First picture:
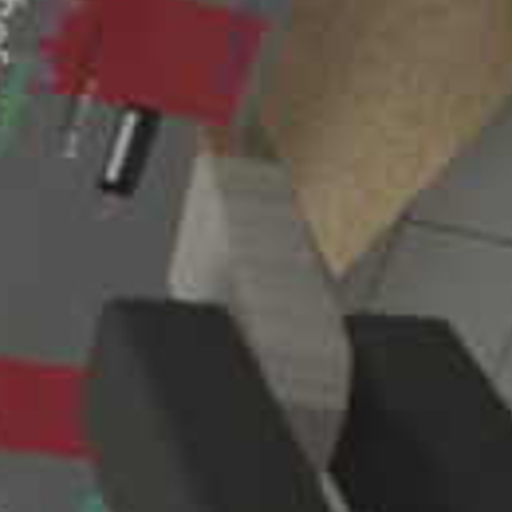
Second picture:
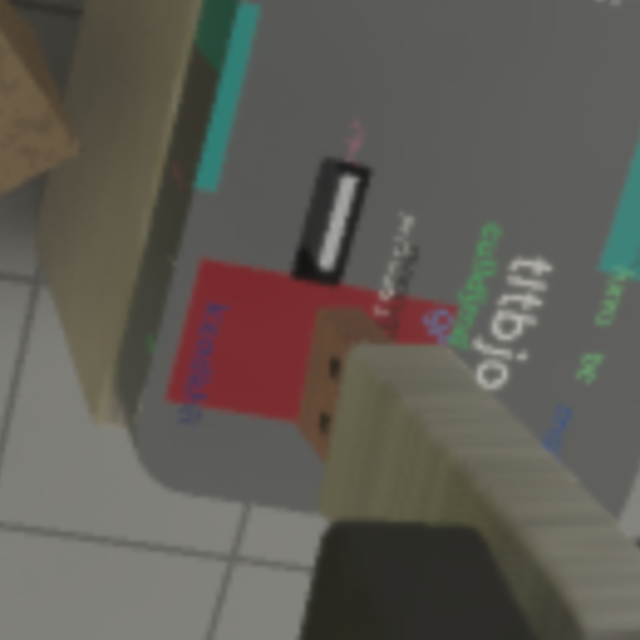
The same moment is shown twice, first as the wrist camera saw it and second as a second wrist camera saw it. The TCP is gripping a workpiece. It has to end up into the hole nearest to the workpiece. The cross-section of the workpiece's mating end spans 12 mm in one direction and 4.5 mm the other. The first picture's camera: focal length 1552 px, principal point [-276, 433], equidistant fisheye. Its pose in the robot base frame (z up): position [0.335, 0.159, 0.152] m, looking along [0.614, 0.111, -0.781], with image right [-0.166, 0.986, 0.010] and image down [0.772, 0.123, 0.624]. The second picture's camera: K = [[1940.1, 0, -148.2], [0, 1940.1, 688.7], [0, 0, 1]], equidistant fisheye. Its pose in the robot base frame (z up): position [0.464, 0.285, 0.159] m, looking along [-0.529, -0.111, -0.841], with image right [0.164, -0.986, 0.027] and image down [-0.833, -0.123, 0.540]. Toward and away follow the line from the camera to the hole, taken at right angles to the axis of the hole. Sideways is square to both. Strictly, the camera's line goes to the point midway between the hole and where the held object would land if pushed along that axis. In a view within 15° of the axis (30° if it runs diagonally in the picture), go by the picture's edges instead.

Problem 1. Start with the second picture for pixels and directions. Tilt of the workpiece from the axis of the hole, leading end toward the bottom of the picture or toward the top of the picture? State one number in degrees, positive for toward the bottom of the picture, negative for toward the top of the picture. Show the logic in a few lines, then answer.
Leading end at [328, 368]
30 mm back along its center line: [469, 532]
If it were straight, that would be at [422, 525]
The difference has a component of 8.8 px toward the bottom of the picture
At about 11.7 px/mm, that's 8.8 / 11.7 = 0.8 mm
Its rear end leans asin(0.8 / 30) = 2° that way, so its leading end points toward the top of the picture
=> -2
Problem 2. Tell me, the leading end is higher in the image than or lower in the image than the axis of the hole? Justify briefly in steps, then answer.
Leading end at [328, 368], hole at [331, 223]
Gap along the axis ≈ 18.3 mm
Pushed straight in, it lands at [283, 294]
Its miss has a component of 72.3 px toward the bottom of the picture
Scale that way ≈ 9.65 px/mm
Offset = 72.3 / 9.65 = 7.5 mm
=> lower
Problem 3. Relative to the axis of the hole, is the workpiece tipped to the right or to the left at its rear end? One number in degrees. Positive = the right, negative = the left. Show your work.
Leading end at [328, 368]
30 mm back along its center line: [469, 532]
If it were straight, that would be at [422, 525]
The difference has a component of 49.3 px to the right
At about 12.2 px/mm, that's 49.3 / 12.2 = 4.0 mm
Its rear end leans asin(4.0 / 30) = 8° that way, so its leading end points to the left
=> +8
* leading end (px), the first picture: [209, 171]
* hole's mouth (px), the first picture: [129, 151]
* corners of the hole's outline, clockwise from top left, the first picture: [124, 102], [164, 110], [133, 197], [95, 191]
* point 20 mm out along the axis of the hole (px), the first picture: [168, 234]
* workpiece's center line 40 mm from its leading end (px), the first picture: [268, 372]
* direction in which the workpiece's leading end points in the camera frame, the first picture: [0.12, -0.60, 0.79]
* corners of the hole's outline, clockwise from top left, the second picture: [322, 156], [373, 167], [339, 288], [289, 279]
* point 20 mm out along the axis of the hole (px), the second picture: [387, 298]
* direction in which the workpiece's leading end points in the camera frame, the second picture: [-0.16, -0.55, 0.82]
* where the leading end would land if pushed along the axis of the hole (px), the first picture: [169, 98]
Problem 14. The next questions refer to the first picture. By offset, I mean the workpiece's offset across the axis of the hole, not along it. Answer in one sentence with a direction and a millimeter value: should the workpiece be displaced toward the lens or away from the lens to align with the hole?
It should be displaced 4.1 mm away from the lens.
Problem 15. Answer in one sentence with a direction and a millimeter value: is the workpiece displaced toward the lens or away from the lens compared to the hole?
It is displaced 4.1 mm toward the lens.
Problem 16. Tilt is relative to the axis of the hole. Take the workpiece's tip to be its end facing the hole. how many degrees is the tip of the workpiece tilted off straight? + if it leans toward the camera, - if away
-5°
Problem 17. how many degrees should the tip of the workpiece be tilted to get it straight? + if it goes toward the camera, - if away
+5°
